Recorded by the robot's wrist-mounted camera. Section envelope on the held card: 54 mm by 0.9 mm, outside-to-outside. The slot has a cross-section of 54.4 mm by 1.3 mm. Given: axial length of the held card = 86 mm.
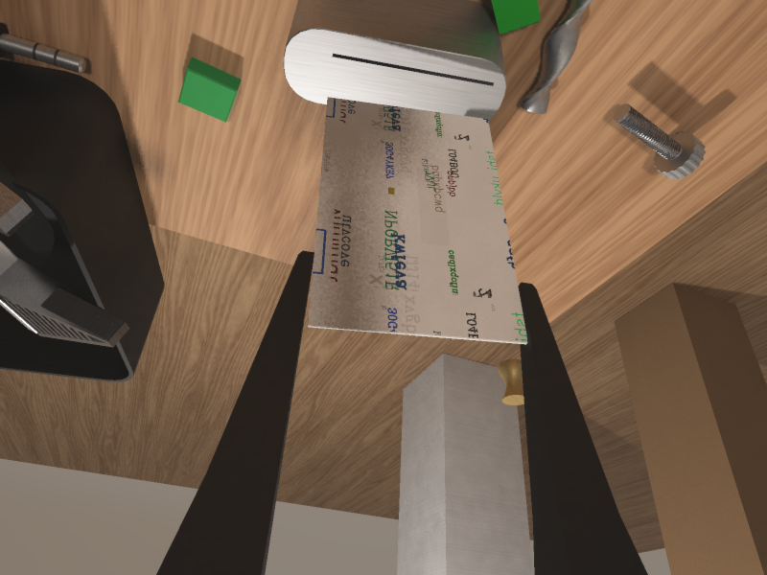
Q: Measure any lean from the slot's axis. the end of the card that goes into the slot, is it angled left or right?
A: left
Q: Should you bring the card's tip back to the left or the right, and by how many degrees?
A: The right, 3°
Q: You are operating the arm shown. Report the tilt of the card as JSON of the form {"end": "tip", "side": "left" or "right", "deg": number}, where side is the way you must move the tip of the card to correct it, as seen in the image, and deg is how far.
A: {"end": "tip", "side": "right", "deg": 3}
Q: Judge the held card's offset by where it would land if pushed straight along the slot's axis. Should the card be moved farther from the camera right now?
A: No
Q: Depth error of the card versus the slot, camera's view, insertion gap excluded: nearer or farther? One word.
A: farther
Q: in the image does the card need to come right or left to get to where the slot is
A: right
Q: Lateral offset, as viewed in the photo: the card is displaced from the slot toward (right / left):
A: Left
